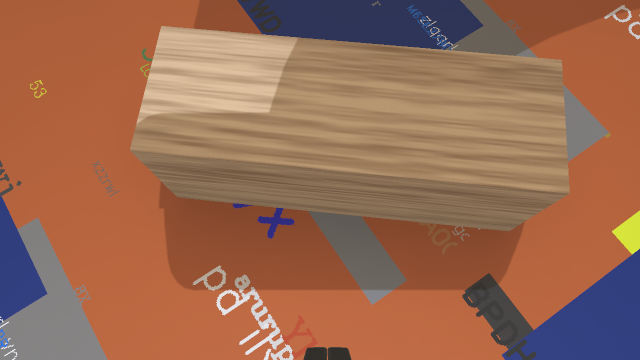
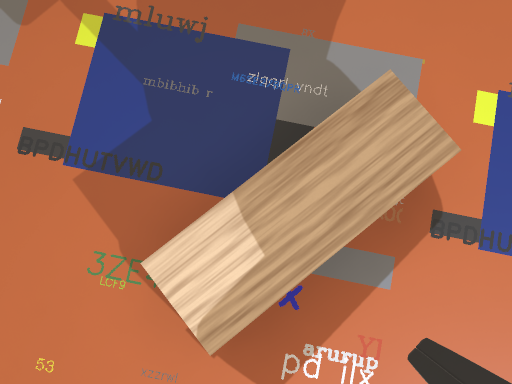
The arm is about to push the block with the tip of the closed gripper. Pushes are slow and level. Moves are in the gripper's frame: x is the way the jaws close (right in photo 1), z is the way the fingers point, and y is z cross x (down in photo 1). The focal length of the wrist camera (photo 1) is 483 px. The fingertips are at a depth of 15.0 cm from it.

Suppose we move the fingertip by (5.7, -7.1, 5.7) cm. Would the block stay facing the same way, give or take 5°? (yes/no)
no
